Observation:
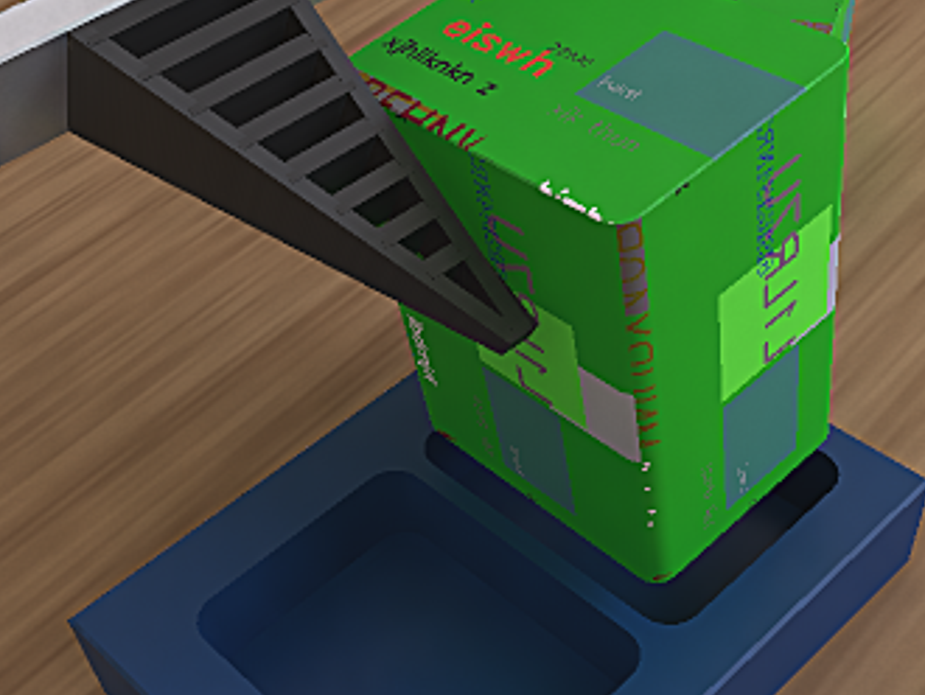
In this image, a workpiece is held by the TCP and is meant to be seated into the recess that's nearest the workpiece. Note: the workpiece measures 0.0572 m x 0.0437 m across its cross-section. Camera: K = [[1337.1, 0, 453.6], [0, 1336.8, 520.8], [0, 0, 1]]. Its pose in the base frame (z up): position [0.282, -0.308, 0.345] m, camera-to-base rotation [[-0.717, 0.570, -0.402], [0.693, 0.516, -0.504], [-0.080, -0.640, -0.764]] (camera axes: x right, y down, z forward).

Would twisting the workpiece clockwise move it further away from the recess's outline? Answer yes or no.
Yes

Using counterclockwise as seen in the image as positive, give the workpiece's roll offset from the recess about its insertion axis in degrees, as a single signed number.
-2
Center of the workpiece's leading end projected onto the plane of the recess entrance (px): (621, 456)
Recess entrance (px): (626, 458)

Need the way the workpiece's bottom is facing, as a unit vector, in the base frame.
[-0.08, 0.05, -1.00]

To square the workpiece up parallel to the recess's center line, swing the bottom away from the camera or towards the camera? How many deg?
2° towards

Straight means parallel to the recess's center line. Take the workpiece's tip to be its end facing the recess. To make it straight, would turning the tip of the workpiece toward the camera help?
Yes
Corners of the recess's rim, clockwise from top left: (410, 448), (588, 314), (853, 469), (672, 637)

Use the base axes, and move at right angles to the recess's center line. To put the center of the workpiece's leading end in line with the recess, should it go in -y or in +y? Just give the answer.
+y
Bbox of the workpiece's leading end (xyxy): [423, 290, 837, 592]

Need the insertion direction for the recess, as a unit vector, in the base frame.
[0.00, 0.00, -1.00]

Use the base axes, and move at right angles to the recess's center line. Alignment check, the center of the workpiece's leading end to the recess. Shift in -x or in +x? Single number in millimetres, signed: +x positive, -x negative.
-0.1
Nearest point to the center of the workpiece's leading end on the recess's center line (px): (627, 428)
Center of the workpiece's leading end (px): (622, 426)
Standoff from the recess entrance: 7.7 mm
